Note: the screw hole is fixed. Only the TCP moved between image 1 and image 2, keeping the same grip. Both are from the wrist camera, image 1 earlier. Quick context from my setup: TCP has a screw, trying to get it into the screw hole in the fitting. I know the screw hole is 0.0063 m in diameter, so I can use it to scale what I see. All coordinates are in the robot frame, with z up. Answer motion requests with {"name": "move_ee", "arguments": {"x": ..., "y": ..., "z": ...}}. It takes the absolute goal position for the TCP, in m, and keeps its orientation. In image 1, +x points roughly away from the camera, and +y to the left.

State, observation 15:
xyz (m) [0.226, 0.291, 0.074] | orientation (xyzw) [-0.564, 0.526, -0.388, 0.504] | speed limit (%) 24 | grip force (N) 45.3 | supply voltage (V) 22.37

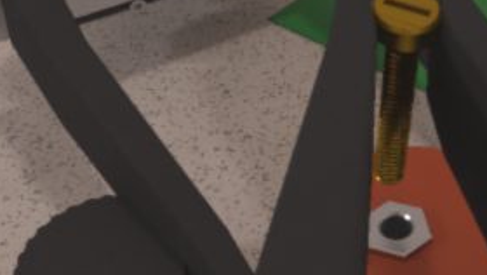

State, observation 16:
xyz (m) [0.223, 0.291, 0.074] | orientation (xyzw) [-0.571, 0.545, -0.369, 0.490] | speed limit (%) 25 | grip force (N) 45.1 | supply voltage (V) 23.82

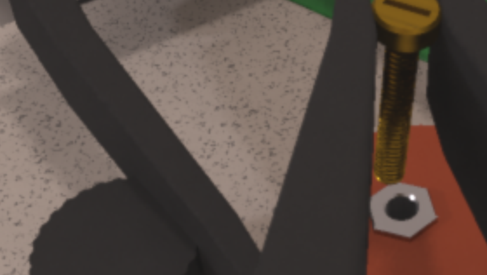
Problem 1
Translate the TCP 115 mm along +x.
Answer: {"name": "move_ee", "arguments": {"x": 0.338, "y": 0.291, "z": 0.074}}
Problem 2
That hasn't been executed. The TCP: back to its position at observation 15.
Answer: {"name": "move_ee", "arguments": {"x": 0.226, "y": 0.291, "z": 0.074}}
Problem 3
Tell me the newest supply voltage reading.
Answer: 23.82 V
